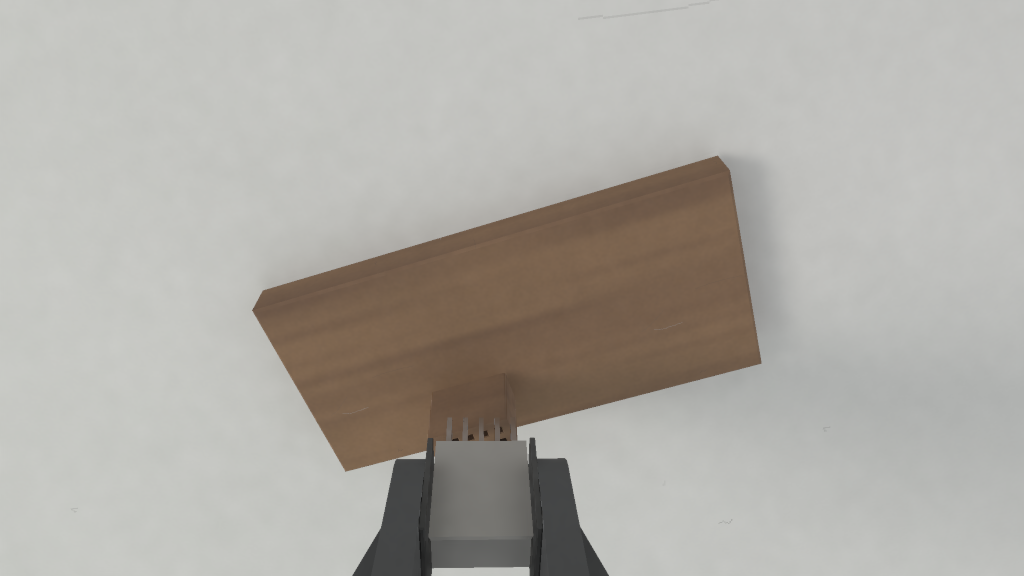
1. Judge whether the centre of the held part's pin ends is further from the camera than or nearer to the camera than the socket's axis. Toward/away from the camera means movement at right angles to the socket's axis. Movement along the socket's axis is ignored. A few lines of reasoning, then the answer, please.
Tip at [481, 425], socket at [472, 443]
Gap along the axis ≈ 1.7 mm
Pushed straight in, it lands at [481, 418]
Its miss has a component of 25.2 px nearer to the camera
Scale that way ≈ 4.62 px/mm
Offset = 25.2 / 4.62 = 5.5 mm
Answer: nearer

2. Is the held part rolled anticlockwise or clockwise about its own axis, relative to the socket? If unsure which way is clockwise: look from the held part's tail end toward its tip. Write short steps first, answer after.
Across its tip, its midline runs from [447, 425] to [514, 424]
Matched to the socket, that would run from [449, 433] to [513, 416]
So it's rolled about 19° clockwise
Answer: clockwise

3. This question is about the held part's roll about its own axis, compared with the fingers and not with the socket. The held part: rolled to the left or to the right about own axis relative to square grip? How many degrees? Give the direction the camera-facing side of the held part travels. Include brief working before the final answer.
Across its tip, its midline runs from [447, 425] to [514, 424]
Square in the fingers, that would run from [447, 425] to [514, 424]
So it's rolled about 0°
Answer: 0°

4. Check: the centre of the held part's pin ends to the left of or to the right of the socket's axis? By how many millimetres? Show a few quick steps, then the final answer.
Tip at [481, 425], socket at [472, 443]
Gap along the axis ≈ 1.7 mm
Pushed straight in, it lands at [481, 418]
Its miss has a component of 8.3 px to the right
Scale that way ≈ 6.01 px/mm
Offset = 8.3 / 6.01 = 1.4 mm
Answer: right, 1.4 mm

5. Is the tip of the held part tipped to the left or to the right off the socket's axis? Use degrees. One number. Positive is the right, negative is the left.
0

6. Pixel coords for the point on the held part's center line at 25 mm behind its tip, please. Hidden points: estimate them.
[481, 551]

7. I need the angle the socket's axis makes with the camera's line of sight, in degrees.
42°

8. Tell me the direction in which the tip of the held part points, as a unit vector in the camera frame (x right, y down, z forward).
[-0.04, -0.51, 0.86]

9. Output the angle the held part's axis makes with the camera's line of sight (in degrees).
41°

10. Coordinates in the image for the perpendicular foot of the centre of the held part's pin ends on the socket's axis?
[472, 450]

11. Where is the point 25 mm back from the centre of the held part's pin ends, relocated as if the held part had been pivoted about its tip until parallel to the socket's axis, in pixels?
[480, 549]

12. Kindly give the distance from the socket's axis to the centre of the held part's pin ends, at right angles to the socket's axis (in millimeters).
5.6 mm
